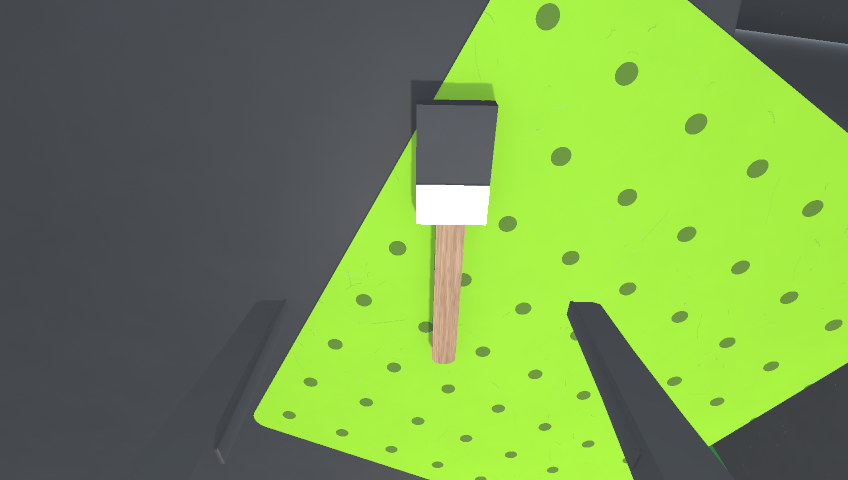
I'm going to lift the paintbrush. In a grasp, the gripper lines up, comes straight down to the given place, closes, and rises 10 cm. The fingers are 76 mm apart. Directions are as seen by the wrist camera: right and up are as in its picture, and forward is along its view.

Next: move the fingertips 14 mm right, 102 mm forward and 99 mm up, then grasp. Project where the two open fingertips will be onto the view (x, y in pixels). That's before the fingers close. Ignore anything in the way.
[380, 84] and [526, 84]

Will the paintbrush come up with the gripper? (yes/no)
no

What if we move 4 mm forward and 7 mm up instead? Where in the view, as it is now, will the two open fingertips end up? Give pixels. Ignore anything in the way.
[293, 279] and [562, 281]

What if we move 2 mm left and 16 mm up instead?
[279, 246] and [559, 248]
